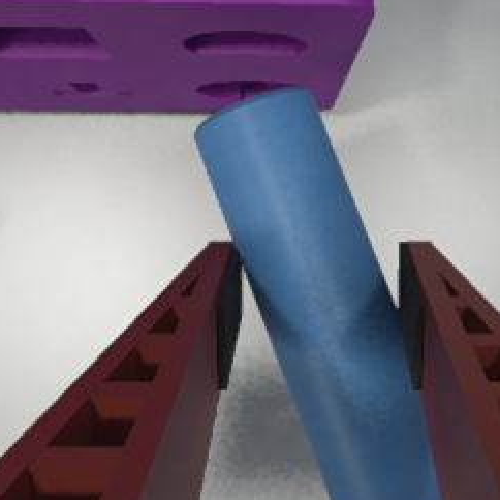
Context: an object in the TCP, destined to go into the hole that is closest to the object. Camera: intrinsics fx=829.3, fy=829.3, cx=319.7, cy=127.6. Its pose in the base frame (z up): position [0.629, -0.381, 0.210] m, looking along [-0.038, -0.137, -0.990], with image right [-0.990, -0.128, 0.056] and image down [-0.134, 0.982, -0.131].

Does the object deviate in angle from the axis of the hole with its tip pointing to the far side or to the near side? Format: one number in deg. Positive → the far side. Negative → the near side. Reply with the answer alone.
2
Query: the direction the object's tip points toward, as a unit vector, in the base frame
[0.48, -0.88, -0.02]
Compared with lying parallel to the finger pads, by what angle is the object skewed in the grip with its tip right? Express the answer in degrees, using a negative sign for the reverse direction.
-21
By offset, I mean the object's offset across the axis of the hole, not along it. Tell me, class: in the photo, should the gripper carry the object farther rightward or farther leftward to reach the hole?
It should carry it farther leftward.
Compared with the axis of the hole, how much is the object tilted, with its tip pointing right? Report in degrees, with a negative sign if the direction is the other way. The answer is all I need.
-21
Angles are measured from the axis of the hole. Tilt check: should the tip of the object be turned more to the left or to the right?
right
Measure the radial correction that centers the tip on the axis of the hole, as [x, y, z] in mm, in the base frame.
[1.1, 0.1, -2.1]
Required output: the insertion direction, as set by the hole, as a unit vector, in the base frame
[0.13, -0.99, 0.00]
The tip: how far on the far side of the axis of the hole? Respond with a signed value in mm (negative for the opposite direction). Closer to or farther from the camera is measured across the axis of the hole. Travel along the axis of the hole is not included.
-2
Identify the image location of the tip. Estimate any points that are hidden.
(250, 109)
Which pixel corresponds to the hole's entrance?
(245, 46)
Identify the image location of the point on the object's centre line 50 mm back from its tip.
(360, 392)
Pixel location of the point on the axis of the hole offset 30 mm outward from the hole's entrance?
(243, 219)
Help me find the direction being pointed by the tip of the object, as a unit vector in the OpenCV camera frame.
[-0.37, -0.92, 0.12]
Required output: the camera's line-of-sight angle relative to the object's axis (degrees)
80 degrees
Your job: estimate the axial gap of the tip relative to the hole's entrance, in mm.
11 mm
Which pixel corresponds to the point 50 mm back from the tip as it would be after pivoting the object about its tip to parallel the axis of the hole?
(247, 414)
